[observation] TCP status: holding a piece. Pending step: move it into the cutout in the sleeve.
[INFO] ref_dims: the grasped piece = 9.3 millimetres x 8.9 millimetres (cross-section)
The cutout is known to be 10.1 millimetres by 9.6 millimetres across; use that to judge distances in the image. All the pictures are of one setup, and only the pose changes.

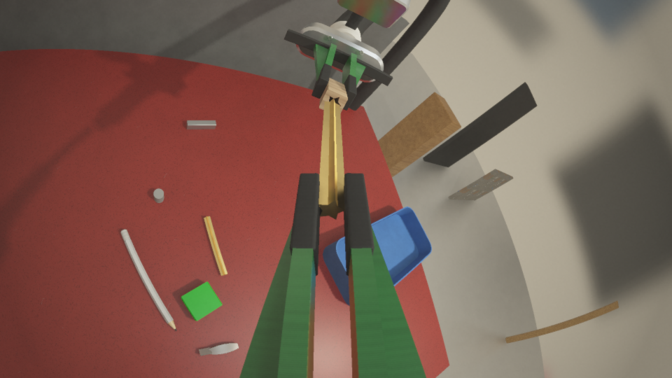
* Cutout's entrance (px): (333, 103)
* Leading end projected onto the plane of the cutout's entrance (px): (331, 101)
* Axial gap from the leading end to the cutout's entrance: 9 mm

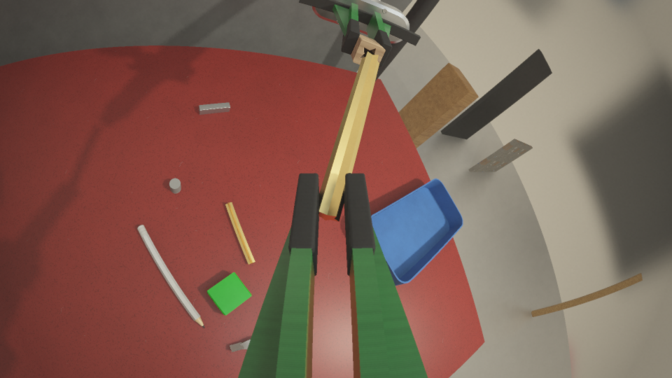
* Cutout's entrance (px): (369, 55)
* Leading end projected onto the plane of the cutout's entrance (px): (369, 55)
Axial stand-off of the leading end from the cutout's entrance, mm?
Can't tell exactly from nearly end-on: probably 1 to 17 mm. A side view would settle it.
